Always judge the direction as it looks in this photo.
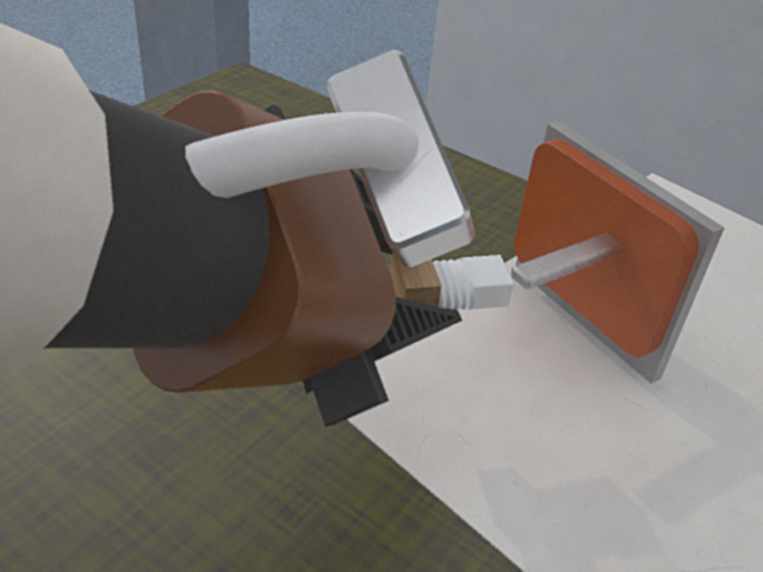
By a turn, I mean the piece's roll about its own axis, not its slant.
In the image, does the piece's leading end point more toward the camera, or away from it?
Away

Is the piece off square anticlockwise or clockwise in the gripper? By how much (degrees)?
Anticlockwise, 29 degrees

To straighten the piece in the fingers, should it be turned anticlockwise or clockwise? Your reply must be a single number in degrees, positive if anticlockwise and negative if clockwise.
-29
